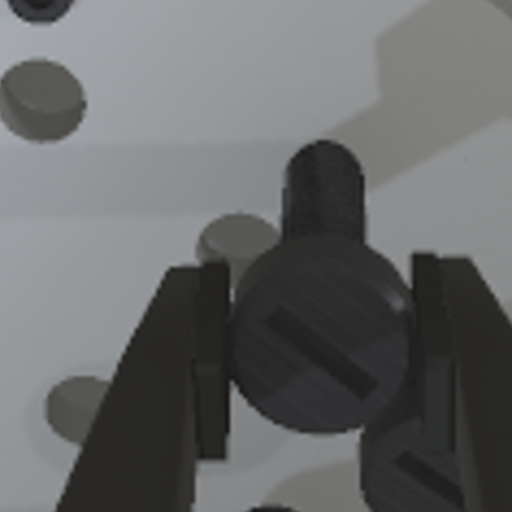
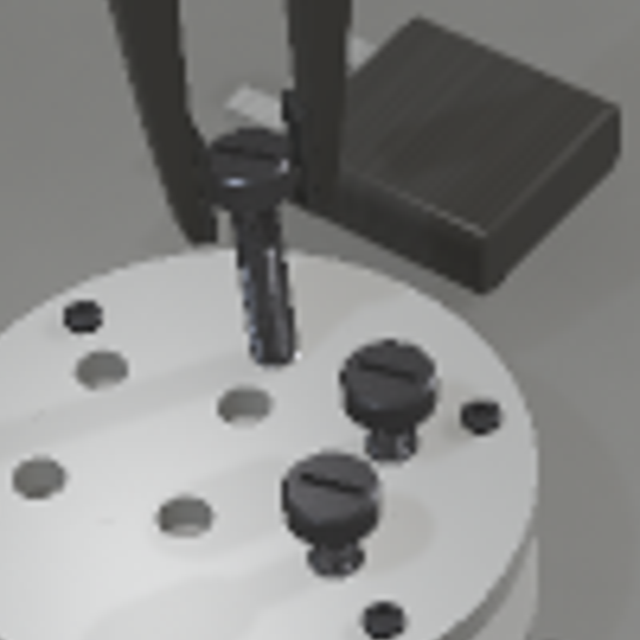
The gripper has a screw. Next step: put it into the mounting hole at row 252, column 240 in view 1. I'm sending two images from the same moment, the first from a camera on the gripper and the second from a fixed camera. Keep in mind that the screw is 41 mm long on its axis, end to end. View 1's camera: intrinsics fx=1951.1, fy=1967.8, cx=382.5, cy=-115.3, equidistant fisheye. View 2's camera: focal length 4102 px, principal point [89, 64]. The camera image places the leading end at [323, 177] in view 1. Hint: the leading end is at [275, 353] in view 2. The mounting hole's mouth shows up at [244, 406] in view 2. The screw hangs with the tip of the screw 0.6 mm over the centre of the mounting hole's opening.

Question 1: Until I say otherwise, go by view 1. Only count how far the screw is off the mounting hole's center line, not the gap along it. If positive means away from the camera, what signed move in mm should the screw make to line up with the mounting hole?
+8.8 mm
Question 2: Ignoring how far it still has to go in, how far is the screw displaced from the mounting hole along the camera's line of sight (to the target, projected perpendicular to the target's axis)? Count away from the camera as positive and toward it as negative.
-8.8 mm
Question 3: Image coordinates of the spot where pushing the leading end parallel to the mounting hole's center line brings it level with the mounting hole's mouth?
[323, 174]
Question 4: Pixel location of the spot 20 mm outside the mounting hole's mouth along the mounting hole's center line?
[235, 359]
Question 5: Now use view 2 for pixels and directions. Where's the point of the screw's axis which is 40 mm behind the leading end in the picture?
[246, 159]
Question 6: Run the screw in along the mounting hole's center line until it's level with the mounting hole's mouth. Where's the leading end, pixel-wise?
[275, 356]
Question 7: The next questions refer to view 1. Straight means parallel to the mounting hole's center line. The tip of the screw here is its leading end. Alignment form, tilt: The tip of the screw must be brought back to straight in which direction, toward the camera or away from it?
The tip must be brought back 7° toward the camera.
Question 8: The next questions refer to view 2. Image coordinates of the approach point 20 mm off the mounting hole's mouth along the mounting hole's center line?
[237, 320]
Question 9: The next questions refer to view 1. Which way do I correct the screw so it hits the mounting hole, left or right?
left
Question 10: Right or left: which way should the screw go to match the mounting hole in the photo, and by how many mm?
Left, 8.3 mm
